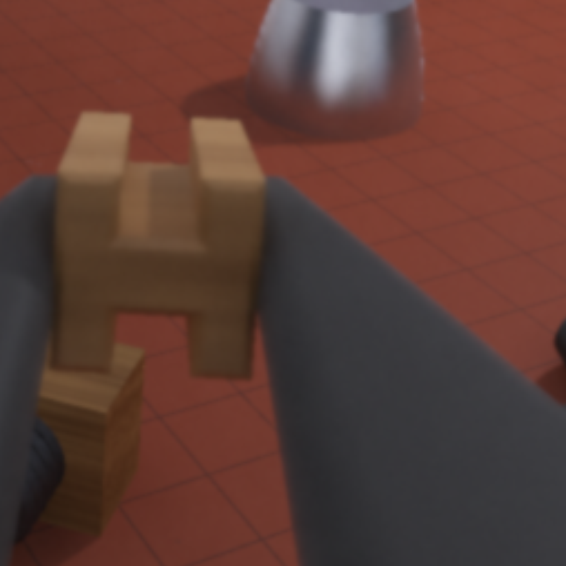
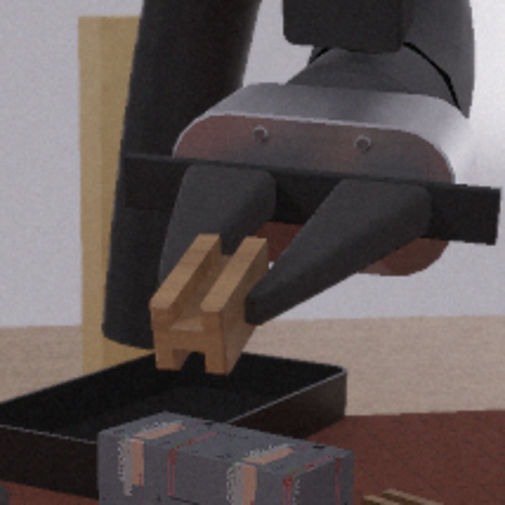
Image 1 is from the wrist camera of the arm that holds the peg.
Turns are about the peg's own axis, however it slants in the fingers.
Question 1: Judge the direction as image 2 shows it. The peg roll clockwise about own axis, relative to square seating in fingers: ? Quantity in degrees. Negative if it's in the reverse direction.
-3
